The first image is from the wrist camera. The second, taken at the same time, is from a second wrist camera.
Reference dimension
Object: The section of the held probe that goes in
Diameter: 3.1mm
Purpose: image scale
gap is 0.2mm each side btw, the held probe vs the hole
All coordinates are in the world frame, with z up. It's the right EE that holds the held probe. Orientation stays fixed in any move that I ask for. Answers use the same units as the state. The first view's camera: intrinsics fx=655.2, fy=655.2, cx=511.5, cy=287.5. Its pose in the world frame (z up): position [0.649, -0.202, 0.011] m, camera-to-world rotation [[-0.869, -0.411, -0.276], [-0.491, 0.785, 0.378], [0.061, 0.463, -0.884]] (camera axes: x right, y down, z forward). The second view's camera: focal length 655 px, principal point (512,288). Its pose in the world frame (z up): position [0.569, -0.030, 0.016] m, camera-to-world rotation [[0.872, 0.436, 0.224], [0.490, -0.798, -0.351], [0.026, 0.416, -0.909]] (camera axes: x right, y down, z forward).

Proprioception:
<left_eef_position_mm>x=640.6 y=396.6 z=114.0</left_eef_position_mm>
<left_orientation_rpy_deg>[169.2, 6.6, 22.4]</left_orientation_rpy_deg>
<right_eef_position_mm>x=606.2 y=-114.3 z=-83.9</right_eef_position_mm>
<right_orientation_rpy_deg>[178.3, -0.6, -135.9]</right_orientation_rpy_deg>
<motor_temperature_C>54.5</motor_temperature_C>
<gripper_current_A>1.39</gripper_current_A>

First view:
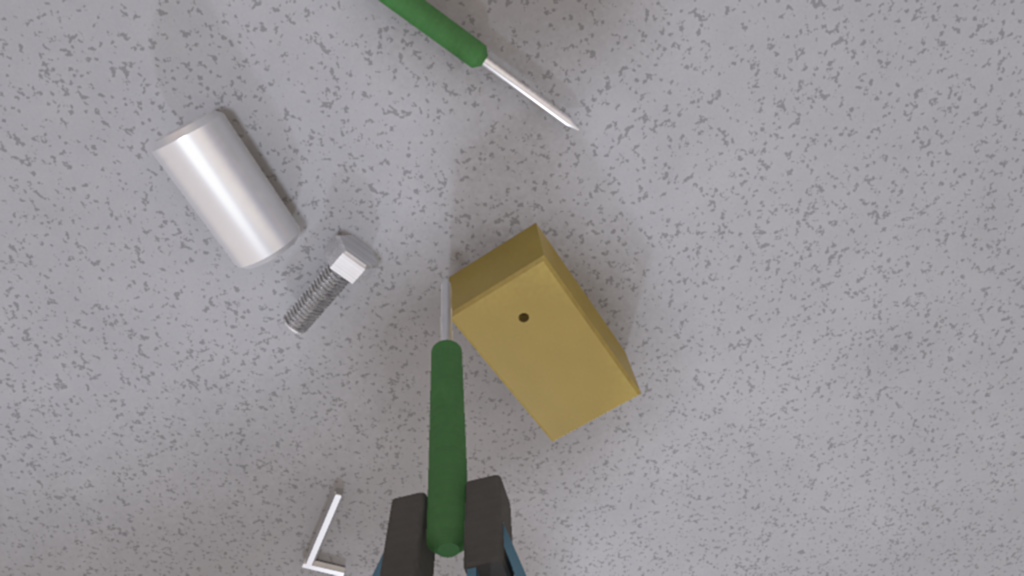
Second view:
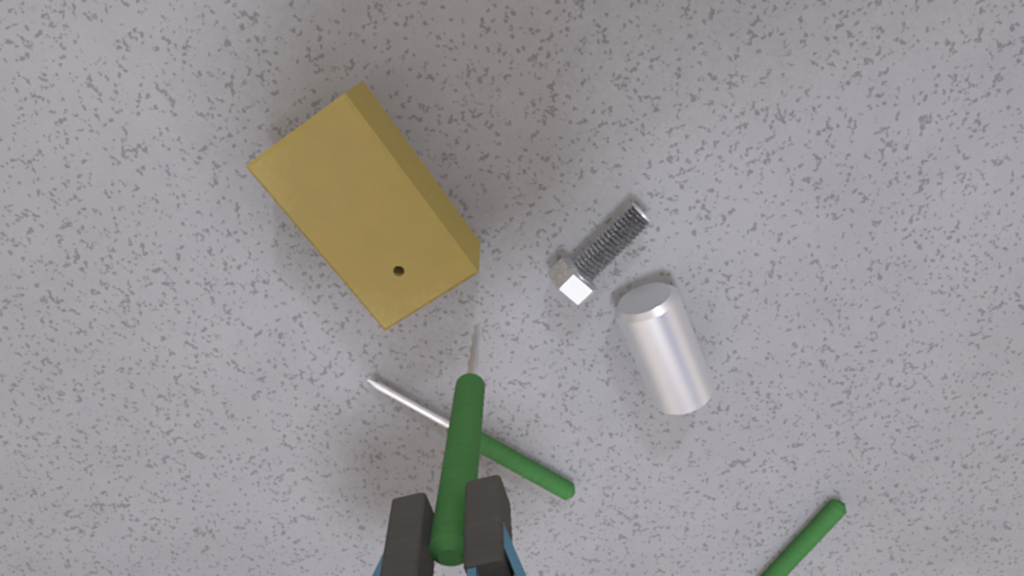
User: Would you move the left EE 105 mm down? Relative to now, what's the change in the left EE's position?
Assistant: x=0.0 y=0.0 z=-105.0
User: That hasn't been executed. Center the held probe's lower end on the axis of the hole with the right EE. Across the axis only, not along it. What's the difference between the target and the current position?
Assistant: x=-29.6 y=2.8 z=0.0
